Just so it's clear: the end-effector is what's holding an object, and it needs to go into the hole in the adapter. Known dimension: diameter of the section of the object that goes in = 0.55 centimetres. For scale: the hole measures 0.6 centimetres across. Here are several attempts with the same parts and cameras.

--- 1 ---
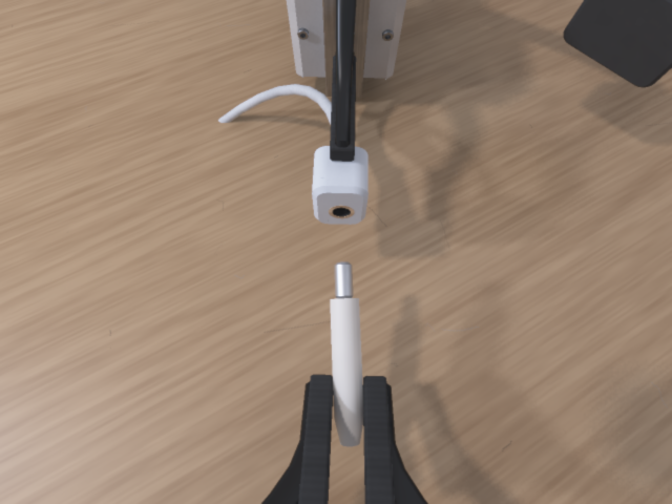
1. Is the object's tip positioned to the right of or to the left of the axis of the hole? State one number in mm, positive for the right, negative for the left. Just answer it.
1

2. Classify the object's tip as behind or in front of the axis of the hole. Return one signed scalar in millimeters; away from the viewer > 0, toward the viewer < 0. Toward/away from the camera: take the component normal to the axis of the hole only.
2

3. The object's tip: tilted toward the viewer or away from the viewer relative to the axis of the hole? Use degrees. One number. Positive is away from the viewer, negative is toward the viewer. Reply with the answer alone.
-15

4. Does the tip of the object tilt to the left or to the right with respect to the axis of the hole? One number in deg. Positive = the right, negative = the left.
-4
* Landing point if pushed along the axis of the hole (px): [344, 214]
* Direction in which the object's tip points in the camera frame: [-0.04, -0.99, 0.15]

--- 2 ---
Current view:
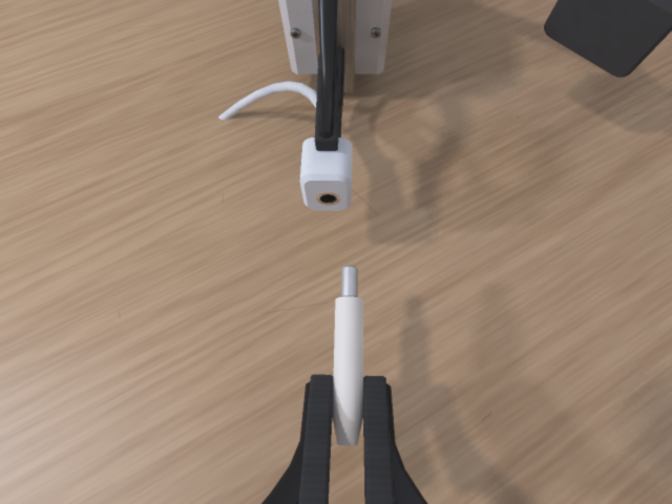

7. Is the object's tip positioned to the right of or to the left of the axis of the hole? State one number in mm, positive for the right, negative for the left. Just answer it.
8

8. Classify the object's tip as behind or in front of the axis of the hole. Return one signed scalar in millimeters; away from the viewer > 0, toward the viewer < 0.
2

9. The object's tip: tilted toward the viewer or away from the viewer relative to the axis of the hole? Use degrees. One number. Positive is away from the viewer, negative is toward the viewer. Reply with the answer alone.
-2

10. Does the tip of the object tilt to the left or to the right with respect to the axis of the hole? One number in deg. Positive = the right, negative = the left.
0
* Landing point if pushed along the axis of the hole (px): [350, 202]
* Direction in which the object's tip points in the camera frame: [0.03, -0.93, 0.37]
